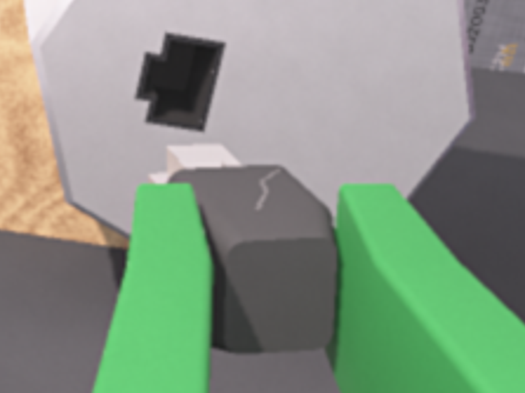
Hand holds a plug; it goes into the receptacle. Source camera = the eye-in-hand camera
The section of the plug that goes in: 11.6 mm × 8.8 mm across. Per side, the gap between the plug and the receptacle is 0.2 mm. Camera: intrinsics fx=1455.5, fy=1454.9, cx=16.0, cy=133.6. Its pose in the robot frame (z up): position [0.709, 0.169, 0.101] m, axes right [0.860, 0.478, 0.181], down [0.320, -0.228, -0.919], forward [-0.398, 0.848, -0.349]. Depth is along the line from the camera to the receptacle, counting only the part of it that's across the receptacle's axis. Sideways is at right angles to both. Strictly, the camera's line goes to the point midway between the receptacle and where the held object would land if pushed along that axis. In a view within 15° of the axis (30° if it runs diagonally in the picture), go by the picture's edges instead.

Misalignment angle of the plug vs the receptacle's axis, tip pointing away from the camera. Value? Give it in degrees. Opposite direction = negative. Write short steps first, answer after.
If it were straight, the plug would be seen about 25° from end-on
It's seen about 22° from end-on
Its tail end leans 25 - 22 = 3° toward the camera, so its tip points away from the camera
Answer: 3
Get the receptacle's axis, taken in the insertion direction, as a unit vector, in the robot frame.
[-0.51, 0.86, 0.00]
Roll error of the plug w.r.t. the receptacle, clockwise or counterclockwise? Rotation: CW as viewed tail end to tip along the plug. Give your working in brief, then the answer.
Across its tip, its midline runs from (156, 193) to (228, 189)
Matched to the receptacle, that would run from (157, 186) to (227, 196)
So it's rolled about 10° counterclockwise
Answer: counterclockwise
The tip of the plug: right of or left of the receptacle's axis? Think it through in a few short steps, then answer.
Tip at (192, 191), receptacle at (184, 82)
Gap along the axis ≈ 36.8 mm
Pushed straight in, it lands at (155, 89)
Its miss has a component of 29.7 px left
Scale that way ≈ 7.02 px/mm
Offset = 29.7 / 7.02 = 4.2 mm
Answer: left
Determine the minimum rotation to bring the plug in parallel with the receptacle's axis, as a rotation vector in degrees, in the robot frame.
[6, 4, -4]
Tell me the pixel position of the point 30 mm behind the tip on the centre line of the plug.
(265, 279)
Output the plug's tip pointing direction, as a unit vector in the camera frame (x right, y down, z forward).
[-0.13, -0.26, 0.96]
